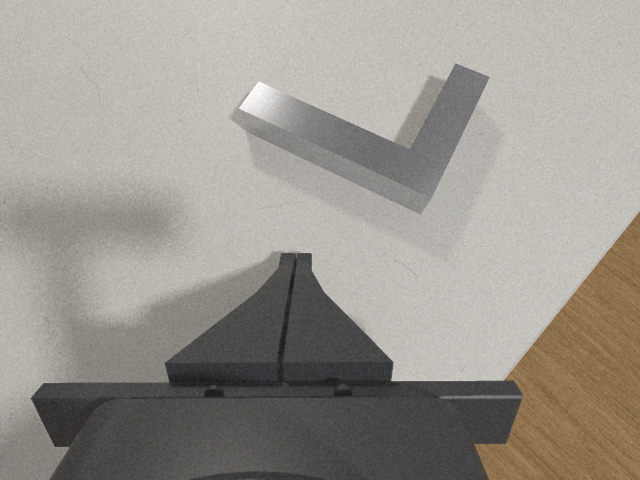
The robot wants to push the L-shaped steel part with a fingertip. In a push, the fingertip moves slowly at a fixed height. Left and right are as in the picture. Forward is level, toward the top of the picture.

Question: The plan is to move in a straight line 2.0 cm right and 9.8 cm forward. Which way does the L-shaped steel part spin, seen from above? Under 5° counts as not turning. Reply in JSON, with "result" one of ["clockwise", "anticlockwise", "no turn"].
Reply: {"result": "clockwise"}

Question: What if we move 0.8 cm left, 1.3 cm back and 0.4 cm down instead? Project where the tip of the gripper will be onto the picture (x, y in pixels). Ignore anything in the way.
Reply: (281, 286)
